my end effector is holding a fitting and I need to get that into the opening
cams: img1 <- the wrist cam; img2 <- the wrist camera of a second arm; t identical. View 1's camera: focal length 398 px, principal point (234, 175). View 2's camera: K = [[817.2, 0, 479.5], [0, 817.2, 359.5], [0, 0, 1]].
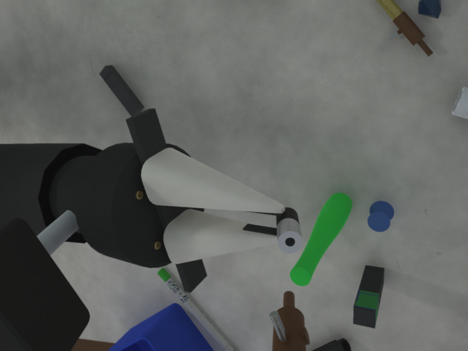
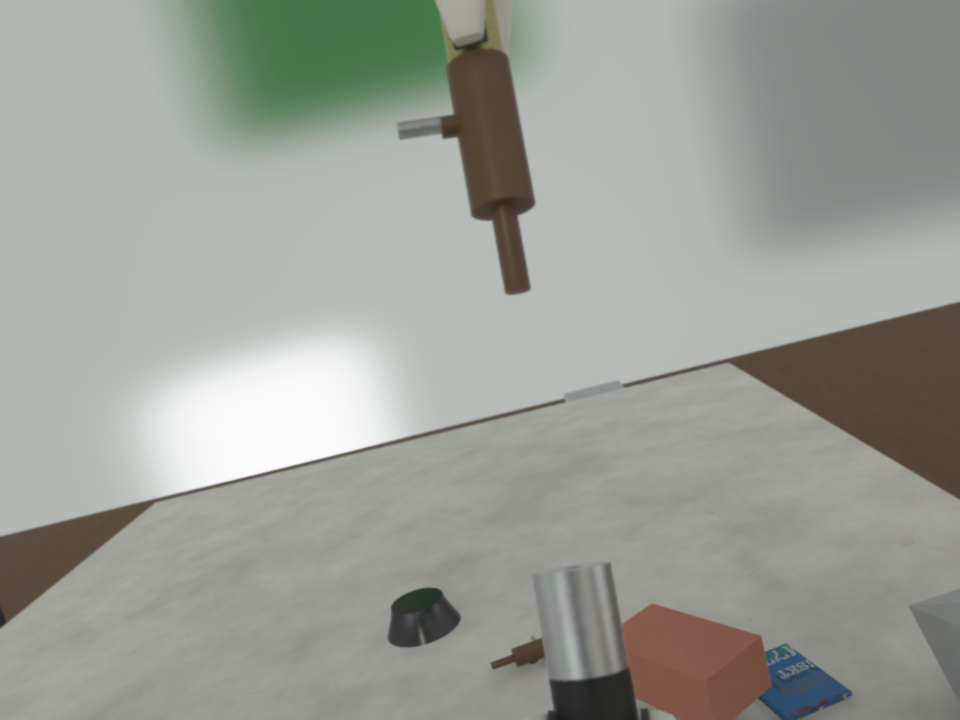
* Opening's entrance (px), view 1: (290, 242)
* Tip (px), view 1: (288, 295)
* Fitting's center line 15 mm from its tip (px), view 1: (289, 324)
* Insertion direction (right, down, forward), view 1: [0.07, -0.31, 0.95]
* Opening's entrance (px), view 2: (570, 567)
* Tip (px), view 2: (518, 291)
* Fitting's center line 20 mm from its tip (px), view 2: (494, 160)
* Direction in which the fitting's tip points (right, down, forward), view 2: [0.17, 0.98, -0.15]
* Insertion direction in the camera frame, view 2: [0.15, 0.97, -0.20]
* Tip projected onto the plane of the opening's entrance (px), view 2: (565, 569)
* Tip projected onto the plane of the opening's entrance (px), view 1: (283, 241)
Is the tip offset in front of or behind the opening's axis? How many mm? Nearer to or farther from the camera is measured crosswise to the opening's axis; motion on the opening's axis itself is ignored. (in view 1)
0 mm
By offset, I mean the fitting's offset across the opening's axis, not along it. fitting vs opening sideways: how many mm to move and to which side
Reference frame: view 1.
3 mm, right
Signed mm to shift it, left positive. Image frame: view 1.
-3 mm
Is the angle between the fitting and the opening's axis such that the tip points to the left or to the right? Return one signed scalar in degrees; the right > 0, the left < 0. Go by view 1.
3
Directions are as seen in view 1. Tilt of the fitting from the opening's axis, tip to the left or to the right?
Right
